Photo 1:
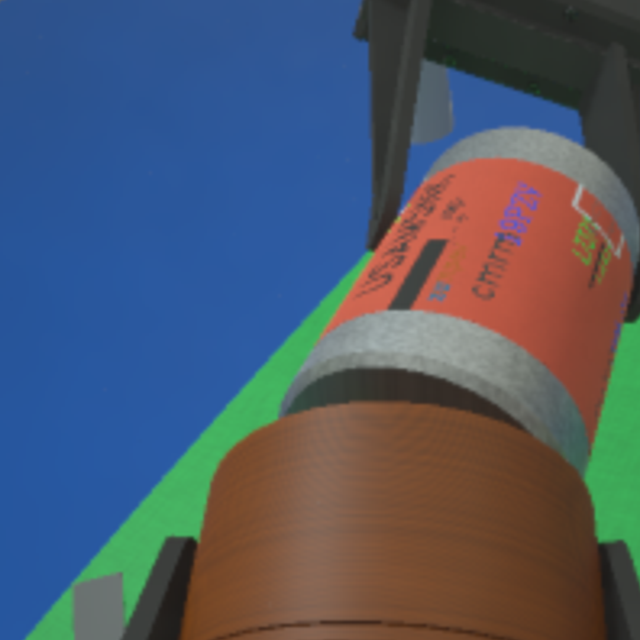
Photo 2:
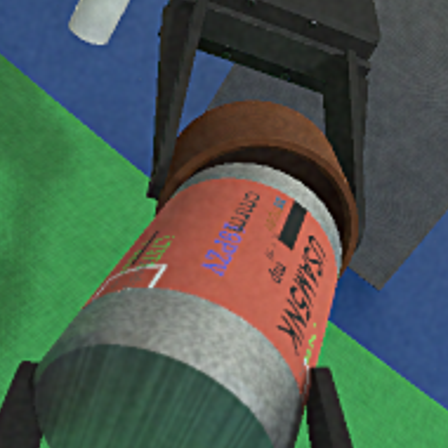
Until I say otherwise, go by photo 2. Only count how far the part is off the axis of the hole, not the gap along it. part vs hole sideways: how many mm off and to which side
2.7 mm, left

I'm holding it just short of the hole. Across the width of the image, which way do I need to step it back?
To the right.

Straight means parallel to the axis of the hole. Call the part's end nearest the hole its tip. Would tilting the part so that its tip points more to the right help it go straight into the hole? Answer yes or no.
no

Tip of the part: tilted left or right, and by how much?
Right by 17°

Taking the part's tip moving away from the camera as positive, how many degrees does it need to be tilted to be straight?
-2°

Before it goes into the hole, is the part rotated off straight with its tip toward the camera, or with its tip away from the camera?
It's rotated with its tip away from the camera.

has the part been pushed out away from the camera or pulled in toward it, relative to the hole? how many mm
pulled in toward the camera, 1.5 mm

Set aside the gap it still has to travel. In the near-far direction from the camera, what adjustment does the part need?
Move it farther from the camera.

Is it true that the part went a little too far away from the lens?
No
